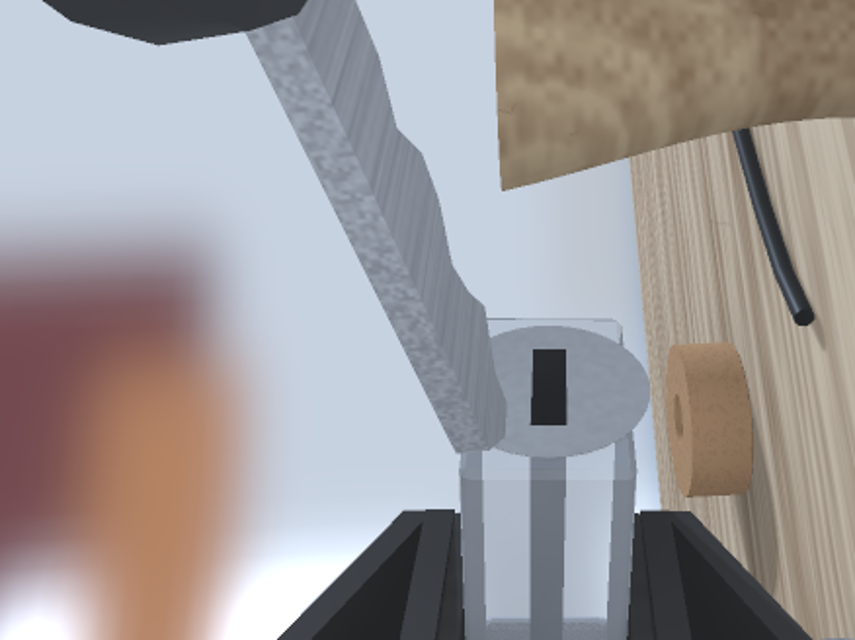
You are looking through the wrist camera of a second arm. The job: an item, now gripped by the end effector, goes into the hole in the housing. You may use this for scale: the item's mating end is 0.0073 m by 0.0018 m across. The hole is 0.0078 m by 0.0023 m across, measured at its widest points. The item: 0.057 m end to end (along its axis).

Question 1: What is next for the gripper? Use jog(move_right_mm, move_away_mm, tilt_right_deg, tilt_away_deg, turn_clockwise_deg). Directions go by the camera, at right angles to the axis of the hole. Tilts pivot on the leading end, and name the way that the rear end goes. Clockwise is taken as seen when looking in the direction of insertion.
jog(3.6, 6.3, 12, 17, -2)
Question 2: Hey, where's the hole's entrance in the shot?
(549, 385)
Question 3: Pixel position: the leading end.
(490, 421)
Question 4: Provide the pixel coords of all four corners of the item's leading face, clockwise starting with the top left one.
(476, 406), (506, 403), (504, 436), (473, 440)
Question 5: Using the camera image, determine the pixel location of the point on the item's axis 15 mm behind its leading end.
(416, 252)
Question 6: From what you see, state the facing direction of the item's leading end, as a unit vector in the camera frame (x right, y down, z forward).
[0.18, 0.75, 0.64]
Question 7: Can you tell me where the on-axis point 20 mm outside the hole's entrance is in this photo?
(552, 103)
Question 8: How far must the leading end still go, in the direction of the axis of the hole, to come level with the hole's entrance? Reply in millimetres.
2.5 mm
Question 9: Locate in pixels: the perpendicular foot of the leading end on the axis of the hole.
(549, 354)
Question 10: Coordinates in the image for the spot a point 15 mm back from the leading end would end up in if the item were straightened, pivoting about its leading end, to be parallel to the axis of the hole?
(486, 192)
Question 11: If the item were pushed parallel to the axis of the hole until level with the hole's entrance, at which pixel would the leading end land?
(491, 454)
